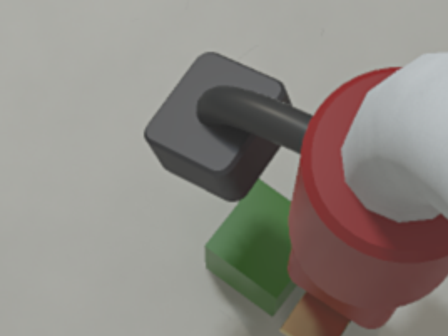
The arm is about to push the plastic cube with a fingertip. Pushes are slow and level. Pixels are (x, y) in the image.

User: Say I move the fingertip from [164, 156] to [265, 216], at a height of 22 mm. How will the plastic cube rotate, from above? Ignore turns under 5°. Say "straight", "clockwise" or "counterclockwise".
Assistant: clockwise

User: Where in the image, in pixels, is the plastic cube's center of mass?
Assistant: [265, 249]
